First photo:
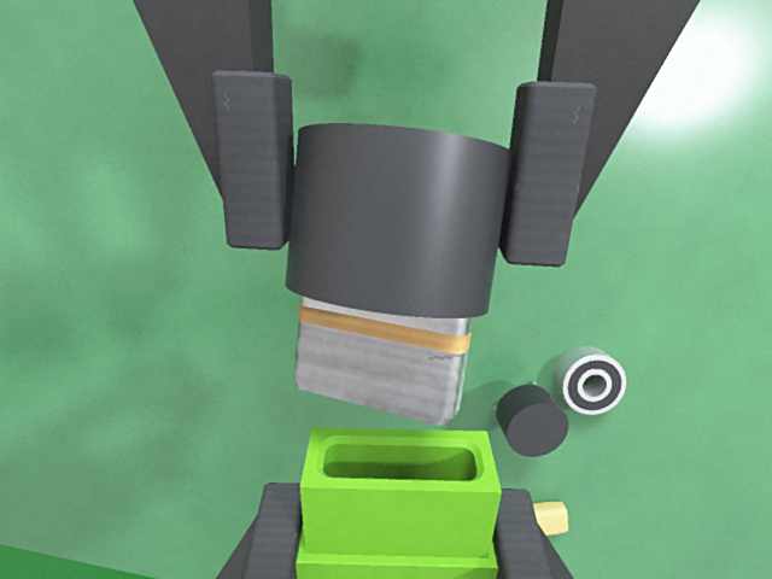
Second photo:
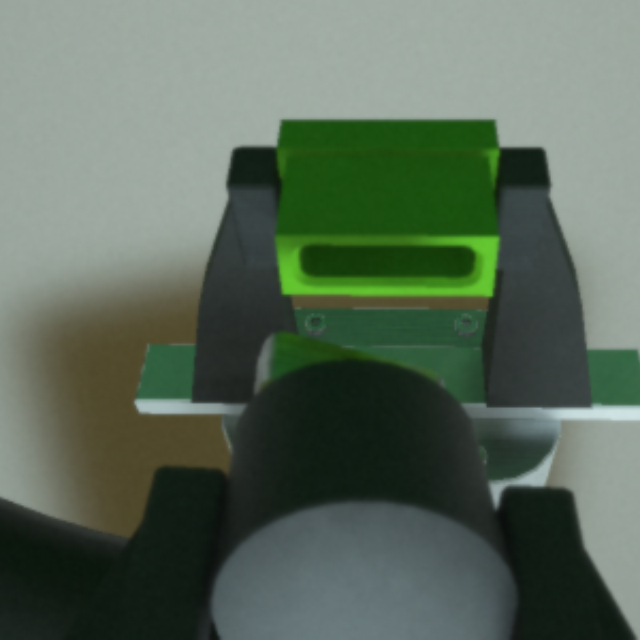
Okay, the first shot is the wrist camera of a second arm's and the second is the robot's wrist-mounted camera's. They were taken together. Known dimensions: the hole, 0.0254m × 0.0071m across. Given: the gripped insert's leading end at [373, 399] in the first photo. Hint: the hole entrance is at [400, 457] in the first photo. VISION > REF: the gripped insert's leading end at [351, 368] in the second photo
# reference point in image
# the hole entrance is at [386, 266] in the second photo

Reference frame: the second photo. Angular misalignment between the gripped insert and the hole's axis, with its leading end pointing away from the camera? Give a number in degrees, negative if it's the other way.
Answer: 19
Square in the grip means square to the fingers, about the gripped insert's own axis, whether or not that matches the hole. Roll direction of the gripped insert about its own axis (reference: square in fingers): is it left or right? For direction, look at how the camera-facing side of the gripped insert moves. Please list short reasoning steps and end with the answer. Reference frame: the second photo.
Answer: Across its leading end, its midline runs from [266, 347] to [433, 389]
Square in the fingers, that would run from [262, 367] to [438, 370]
So it's rolled about 15° right
Final answer: right
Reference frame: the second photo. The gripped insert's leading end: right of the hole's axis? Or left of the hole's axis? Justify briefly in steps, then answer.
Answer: Leading end at [351, 368], hole at [386, 266]
Gap along the axis ≈ 15.1 mm
Pushed straight in, it lands at [355, 280]
Its miss has a component of 30.6 px left
Scale that way ≈ 6.9 px/mm
Offset = 30.6 / 6.9 = 4.4 mm
Final answer: left
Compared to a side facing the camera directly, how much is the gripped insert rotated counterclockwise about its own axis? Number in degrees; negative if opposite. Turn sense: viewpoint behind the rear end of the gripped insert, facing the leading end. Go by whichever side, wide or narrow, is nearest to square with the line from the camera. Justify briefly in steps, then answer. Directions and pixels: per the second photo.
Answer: Across its leading end, its midline runs from [266, 347] to [433, 389]
Square to the camera, that would run from [263, 375] to [439, 362]
So it's rolled about 22° clockwise
Final answer: -22
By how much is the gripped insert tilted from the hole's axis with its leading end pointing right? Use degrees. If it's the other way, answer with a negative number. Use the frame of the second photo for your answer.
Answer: -4
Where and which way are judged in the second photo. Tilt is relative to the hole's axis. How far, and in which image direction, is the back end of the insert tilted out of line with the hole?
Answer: 4° to the right
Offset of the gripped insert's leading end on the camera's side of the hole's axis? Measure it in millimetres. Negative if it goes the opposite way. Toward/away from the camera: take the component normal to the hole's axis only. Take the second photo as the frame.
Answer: -3.3
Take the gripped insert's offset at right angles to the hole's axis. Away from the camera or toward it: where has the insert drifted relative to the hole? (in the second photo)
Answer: Away from it
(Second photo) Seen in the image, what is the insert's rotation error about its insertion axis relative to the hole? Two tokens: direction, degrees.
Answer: clockwise 21
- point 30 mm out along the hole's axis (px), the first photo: [408, 300]
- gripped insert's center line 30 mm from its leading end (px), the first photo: [398, 190]
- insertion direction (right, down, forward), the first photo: [-0.02, 0.88, 0.47]
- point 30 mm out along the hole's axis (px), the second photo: [384, 464]
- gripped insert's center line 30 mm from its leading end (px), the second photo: [363, 555]
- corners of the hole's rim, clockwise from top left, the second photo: [296, 249], [477, 250], [474, 283], [300, 282]
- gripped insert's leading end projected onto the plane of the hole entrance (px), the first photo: [372, 471]
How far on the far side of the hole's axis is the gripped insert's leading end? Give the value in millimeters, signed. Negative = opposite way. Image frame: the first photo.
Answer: -3.2
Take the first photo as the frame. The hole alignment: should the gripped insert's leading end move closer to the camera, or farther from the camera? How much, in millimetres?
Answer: farther, 3.2 mm
